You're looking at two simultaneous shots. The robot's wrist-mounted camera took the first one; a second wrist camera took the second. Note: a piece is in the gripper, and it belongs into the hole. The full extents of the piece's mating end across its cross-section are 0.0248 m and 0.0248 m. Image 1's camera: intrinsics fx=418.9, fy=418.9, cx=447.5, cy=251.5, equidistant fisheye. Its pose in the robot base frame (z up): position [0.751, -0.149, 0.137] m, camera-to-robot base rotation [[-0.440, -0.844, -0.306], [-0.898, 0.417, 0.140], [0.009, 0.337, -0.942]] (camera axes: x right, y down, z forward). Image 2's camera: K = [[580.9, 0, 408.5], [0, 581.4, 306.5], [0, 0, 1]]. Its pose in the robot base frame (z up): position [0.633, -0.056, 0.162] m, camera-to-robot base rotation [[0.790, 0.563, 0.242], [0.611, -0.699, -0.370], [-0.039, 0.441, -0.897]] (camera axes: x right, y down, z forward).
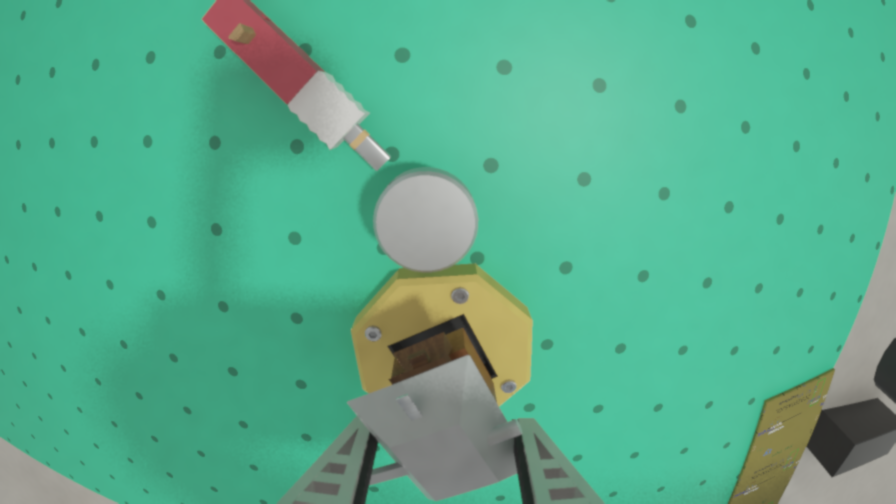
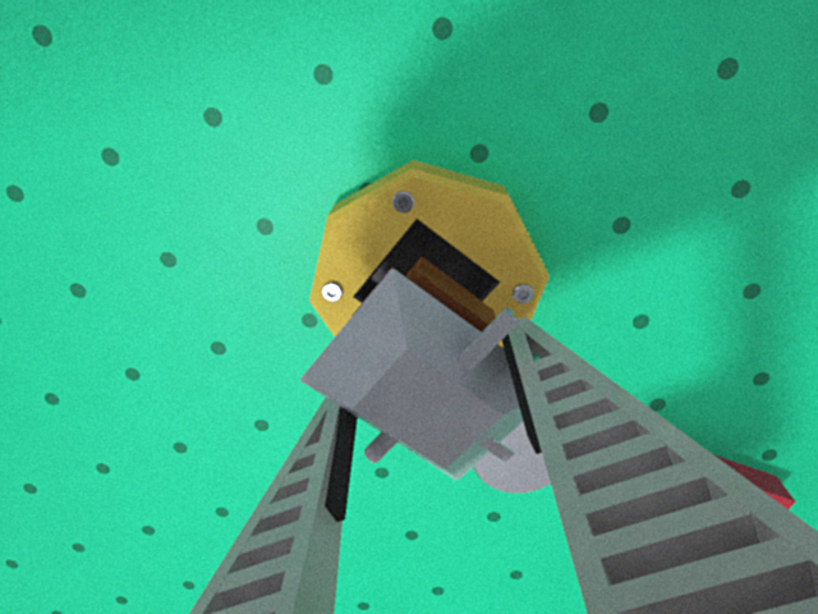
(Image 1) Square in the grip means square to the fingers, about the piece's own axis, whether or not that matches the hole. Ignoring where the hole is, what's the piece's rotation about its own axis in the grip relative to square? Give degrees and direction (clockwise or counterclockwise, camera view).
27° counterclockwise
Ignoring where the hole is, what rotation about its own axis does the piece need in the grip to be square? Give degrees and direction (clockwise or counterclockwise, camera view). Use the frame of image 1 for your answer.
27° clockwise
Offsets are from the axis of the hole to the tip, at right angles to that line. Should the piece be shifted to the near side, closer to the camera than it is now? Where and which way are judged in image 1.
No
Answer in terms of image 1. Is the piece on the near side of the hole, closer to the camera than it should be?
Yes
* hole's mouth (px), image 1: (443, 362)
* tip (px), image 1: (445, 368)
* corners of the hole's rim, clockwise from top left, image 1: (390, 346), (462, 316), (495, 375), (427, 402)
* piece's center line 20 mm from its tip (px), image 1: (445, 406)
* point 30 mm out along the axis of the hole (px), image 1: (443, 418)
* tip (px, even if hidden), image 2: (429, 314)
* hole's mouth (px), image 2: (425, 289)
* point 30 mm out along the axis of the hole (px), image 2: (424, 341)
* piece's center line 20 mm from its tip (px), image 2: (428, 352)
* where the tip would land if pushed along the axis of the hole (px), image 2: (429, 300)
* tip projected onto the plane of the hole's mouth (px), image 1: (445, 353)
